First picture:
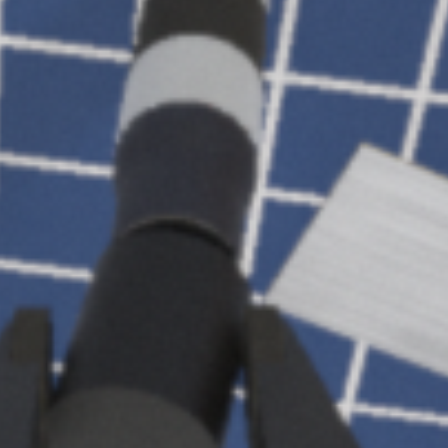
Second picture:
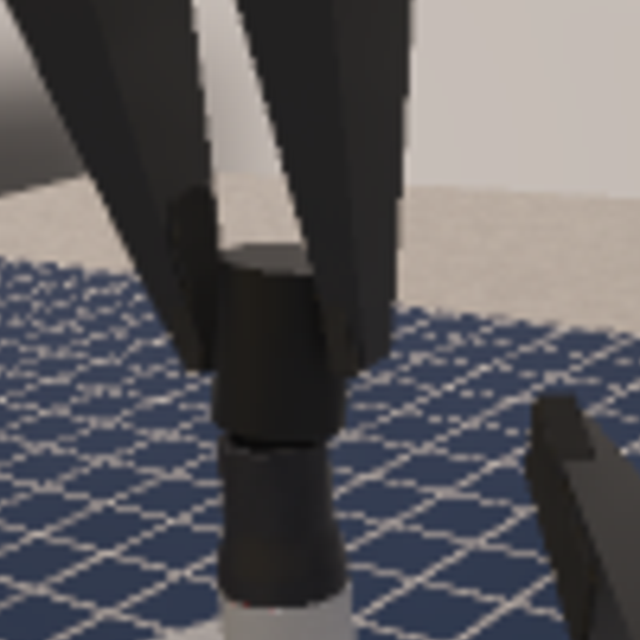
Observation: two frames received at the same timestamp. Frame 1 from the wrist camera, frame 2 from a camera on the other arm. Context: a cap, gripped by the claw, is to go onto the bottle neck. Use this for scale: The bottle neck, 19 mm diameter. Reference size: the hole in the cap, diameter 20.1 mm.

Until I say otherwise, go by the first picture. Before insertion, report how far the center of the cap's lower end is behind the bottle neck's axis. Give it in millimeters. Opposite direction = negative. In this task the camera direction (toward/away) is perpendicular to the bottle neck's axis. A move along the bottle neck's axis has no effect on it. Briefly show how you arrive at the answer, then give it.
The first picture: leading end at (172, 291), bottle neck at (173, 271)
The second picture: leading end at (277, 421), bottle neck at (272, 434)
Let g be the gap along the axis, d the offset away from the first picture's camera, and s the offset to the right in the first picture
s ≈ 0.2 mm
In the first picture it looks 2.7 mm out along the axis: 0.64 g + 0.77 d = 2.7
In the second picture it looks 2.2 mm out along the axis: 0.95 g + 0.24 d + 0.2 s = 2.2
Solving: g = 1.8 mm, d = 2.0 mm
So: 2.0

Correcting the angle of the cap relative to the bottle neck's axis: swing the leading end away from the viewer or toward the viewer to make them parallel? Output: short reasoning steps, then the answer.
Leading end at (172, 291)
20 mm back along its center line: (143, 400)
If it were straight, that would be at (161, 393)
The difference has a component of 10.5 px away from the viewer
At about 5.69 px/mm, that's 10.5 / 5.69 = 1.8 mm
Its tail end leans asin(1.8 / 20) = 5° that way, so its leading end points toward the viewer
So: away

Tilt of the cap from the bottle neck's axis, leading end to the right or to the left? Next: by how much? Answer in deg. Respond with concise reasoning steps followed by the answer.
Leading end at (172, 291)
20 mm back along its center line: (143, 400)
If it were straight, that would be at (161, 393)
The difference has a component of 16.7 px to the left
At about 7.78 px/mm, that's 16.7 / 7.78 = 2.1 mm
Its tail end leans asin(2.1 / 20) = 6° that way, so its leading end points to the right
So: right, 6°
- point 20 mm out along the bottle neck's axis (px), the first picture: (162, 371)
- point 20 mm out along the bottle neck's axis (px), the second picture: (262, 319)
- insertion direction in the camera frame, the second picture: [0.09, 0.98, 0.18]
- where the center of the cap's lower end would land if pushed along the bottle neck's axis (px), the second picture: (278, 431)
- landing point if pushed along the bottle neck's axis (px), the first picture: (173, 283)
